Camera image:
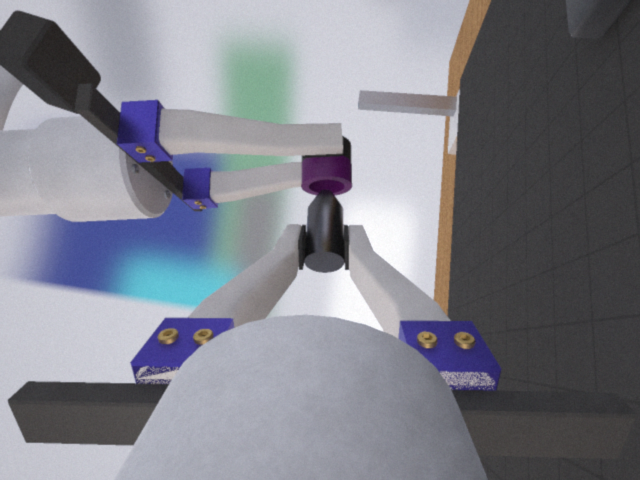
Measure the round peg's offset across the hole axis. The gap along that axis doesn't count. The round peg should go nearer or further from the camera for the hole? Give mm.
Further, 6 mm.
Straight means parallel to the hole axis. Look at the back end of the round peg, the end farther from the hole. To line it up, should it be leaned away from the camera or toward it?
Away
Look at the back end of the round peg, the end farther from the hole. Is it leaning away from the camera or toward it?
Toward it
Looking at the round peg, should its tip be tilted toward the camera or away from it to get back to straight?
toward
